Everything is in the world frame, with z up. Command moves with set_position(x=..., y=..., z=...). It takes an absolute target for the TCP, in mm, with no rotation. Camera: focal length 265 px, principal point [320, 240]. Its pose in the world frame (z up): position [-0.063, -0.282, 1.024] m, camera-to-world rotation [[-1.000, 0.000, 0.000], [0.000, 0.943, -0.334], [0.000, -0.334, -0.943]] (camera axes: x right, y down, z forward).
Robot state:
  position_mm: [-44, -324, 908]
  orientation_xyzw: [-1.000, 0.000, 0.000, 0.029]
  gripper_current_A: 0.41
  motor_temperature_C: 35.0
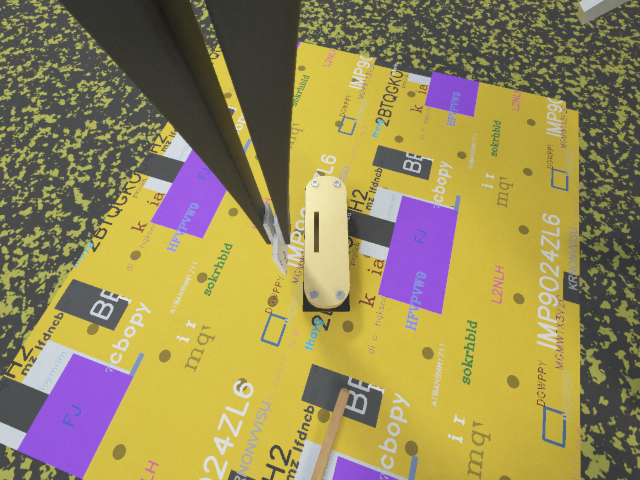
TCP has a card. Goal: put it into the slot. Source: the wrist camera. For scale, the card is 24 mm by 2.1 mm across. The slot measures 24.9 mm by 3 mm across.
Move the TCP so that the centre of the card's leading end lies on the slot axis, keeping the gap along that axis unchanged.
set_position(x=-61, y=-337, z=908)
